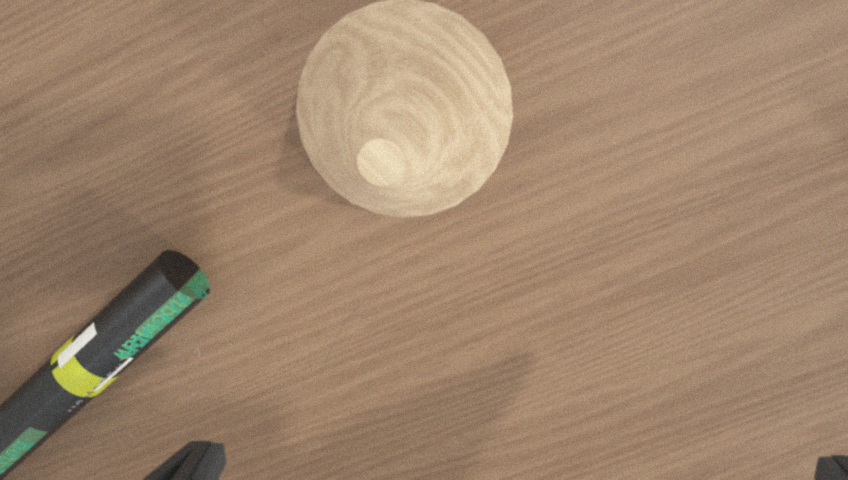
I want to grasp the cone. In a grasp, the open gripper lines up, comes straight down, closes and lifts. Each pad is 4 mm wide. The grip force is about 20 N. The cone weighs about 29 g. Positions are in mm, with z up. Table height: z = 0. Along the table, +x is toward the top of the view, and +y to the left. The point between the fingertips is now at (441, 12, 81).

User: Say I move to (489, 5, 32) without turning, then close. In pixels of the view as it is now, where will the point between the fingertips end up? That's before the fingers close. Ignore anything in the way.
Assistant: (540, 102)

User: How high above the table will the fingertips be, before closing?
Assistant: 32 mm

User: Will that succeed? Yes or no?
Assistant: No

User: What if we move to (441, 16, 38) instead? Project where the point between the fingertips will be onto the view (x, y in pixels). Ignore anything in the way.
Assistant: (478, 332)

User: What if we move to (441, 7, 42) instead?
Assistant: (521, 342)

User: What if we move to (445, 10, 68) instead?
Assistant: (524, 394)

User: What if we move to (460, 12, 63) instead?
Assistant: (511, 300)

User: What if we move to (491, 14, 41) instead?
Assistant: (499, 94)
